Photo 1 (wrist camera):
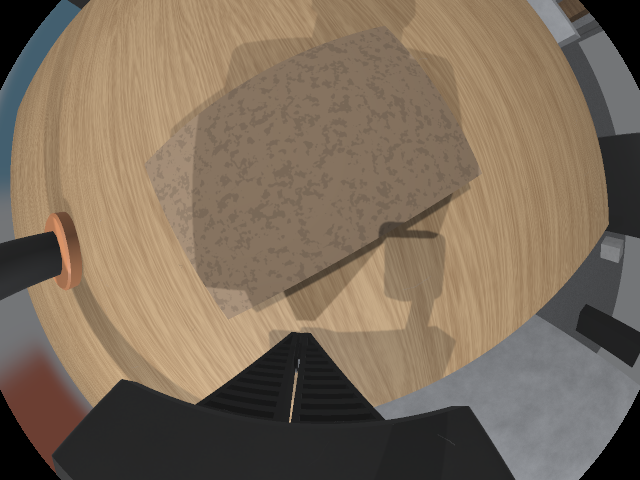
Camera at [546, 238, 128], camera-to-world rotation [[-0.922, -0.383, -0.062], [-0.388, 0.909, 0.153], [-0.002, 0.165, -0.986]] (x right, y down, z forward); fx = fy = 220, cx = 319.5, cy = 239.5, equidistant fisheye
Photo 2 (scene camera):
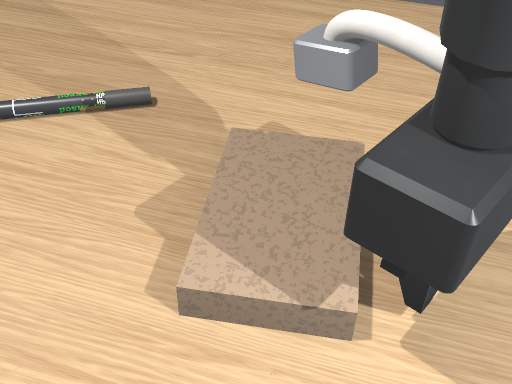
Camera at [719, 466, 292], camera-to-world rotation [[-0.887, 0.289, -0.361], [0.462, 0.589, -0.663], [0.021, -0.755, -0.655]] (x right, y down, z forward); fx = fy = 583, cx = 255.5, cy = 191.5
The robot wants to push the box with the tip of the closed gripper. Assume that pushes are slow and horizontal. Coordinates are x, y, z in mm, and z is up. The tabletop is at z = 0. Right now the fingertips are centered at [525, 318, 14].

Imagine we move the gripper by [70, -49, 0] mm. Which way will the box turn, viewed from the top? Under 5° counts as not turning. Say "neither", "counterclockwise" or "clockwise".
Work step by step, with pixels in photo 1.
The push goes from [301, 339] to [218, 222].
In photo 1, it goes mostly up.
The center of mass is at [307, 157].
The push's line passes left of the center of mass.
Pushing up, left of the center of mass, turns it clockwise.
Answer: clockwise
